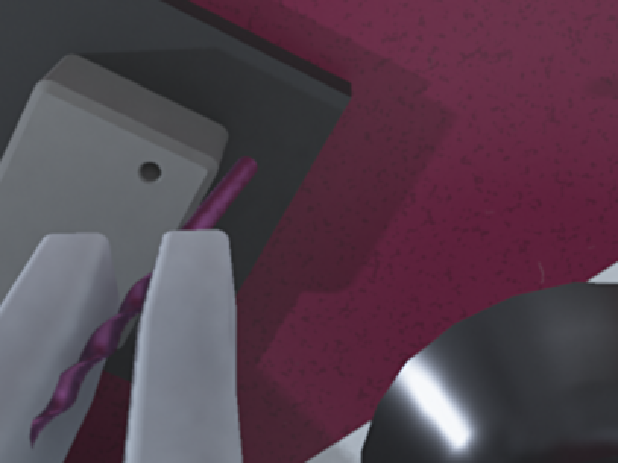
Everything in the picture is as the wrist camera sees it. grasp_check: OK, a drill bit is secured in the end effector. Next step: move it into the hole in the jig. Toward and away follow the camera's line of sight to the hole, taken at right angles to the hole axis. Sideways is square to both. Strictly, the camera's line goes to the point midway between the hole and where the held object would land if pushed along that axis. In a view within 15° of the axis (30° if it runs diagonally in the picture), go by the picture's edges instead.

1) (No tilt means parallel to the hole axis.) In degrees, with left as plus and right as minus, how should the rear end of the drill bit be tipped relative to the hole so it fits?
-14°
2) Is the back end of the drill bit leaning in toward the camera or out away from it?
away
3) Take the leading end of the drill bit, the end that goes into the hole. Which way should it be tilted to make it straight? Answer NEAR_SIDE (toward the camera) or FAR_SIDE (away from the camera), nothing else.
FAR_SIDE
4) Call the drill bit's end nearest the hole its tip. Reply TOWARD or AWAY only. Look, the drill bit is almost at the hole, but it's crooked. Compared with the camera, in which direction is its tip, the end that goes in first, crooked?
TOWARD
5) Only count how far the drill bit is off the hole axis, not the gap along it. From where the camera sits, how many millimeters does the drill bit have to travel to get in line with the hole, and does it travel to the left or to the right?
16 mm, to the left
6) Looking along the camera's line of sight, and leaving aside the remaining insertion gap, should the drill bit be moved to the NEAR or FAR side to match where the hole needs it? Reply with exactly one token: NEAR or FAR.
FAR
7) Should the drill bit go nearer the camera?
No
